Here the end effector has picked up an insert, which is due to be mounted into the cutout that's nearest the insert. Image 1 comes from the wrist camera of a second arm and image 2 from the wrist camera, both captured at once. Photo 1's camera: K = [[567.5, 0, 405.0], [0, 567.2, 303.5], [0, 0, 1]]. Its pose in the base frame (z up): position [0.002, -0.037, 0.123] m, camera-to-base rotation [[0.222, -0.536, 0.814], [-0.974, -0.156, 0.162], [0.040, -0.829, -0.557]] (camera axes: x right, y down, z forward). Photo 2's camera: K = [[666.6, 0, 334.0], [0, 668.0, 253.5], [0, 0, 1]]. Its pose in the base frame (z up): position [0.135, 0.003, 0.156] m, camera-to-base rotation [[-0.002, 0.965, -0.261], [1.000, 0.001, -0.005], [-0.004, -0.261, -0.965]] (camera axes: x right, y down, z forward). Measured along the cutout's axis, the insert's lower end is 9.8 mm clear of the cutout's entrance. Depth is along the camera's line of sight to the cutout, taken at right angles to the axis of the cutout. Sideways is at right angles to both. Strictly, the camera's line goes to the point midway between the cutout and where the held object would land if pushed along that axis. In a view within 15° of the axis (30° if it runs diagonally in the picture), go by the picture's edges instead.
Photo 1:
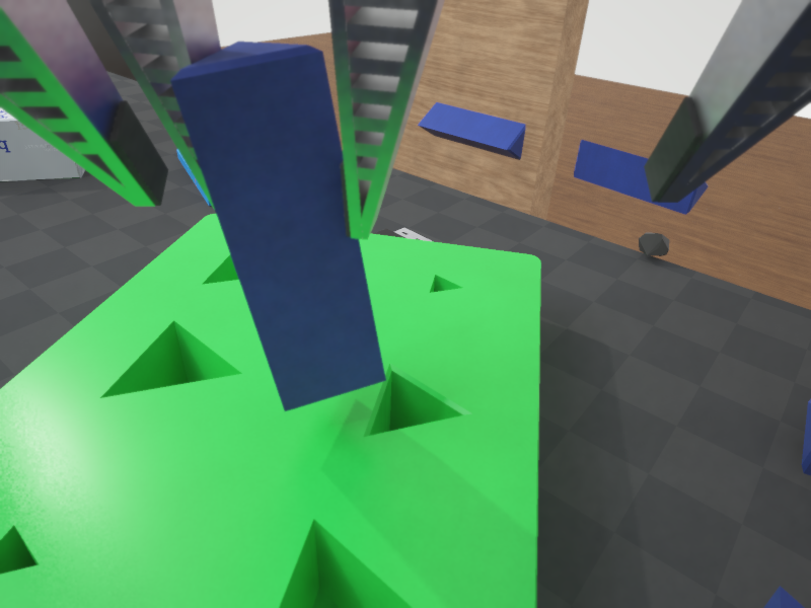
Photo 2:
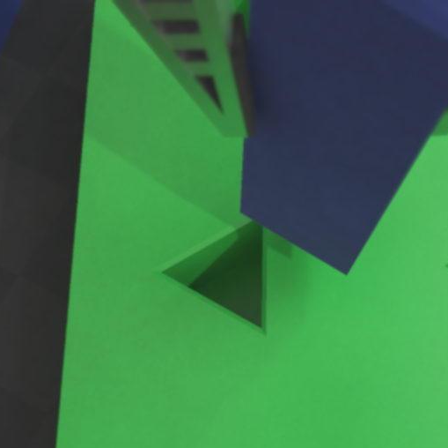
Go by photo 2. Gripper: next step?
Swing the insert's top 9 deg left, pivoting on its tip. Move the insert 18.6 mm left and 1.2 mm to the near side. Then push it straight in.

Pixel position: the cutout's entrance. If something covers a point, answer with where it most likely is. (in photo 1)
(408, 402)

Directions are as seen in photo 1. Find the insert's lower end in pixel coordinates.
(331, 380)

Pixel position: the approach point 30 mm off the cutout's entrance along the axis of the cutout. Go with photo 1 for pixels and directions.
(414, 300)

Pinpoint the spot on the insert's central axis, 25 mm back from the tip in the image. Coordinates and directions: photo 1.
(307, 290)

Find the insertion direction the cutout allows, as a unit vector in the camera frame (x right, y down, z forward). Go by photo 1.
[-0.04, 0.83, 0.56]

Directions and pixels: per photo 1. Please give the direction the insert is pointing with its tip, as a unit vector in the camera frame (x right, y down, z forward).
[0.12, 0.81, 0.57]

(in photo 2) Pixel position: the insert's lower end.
(310, 218)

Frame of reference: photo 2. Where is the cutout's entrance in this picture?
(227, 269)

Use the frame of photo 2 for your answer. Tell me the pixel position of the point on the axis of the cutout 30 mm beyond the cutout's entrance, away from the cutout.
(197, 224)

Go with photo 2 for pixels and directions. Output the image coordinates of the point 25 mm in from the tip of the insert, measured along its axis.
(329, 159)

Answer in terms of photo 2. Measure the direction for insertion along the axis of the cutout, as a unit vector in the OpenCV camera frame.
[0.00, 0.26, 0.97]

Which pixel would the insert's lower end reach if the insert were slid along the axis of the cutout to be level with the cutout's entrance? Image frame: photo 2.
(312, 233)

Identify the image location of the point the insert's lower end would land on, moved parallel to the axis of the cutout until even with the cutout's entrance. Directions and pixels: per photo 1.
(332, 411)

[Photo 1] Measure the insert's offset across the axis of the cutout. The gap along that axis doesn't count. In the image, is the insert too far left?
Yes

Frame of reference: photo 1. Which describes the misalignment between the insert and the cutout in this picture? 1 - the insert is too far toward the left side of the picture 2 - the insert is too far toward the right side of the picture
1
